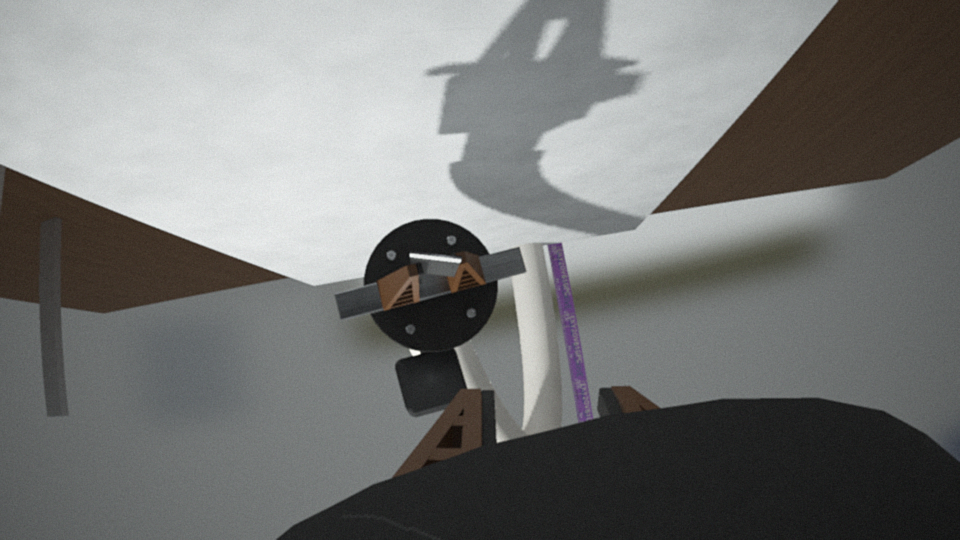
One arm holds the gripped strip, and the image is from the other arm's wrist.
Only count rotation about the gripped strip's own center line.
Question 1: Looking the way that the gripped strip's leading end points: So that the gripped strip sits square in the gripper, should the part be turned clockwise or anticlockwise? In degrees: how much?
Clockwise, 21°

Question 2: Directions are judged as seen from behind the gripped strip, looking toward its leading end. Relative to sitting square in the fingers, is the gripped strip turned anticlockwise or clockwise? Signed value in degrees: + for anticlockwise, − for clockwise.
21

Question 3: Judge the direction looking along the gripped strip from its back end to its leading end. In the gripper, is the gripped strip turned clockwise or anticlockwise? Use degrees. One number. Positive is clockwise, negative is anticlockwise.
-21

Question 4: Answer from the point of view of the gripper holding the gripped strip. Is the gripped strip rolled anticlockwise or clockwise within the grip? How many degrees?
Anticlockwise, 21°
